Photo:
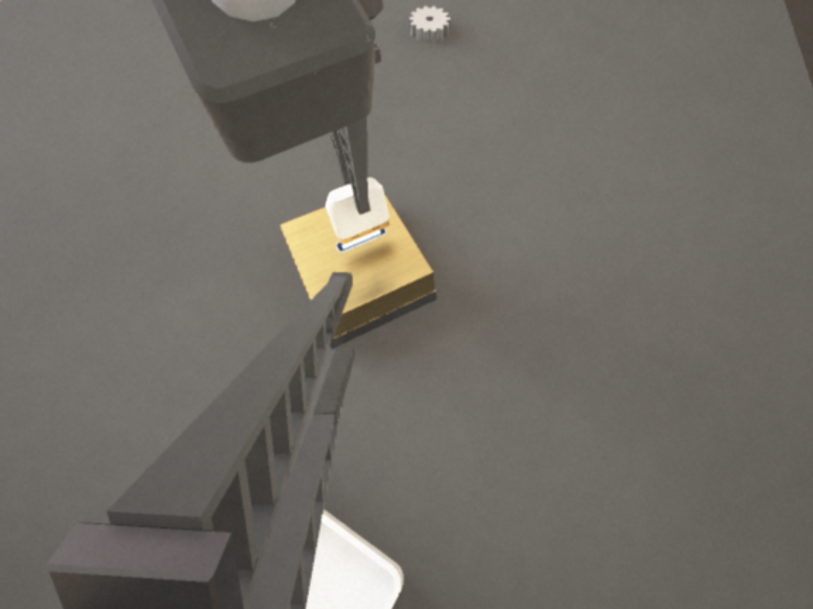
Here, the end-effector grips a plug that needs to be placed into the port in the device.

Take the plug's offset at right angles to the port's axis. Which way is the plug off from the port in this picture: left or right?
right

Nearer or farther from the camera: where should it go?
farther

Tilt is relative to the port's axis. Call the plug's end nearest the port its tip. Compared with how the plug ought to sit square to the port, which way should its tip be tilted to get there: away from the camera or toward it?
Away from the camera

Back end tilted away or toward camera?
away
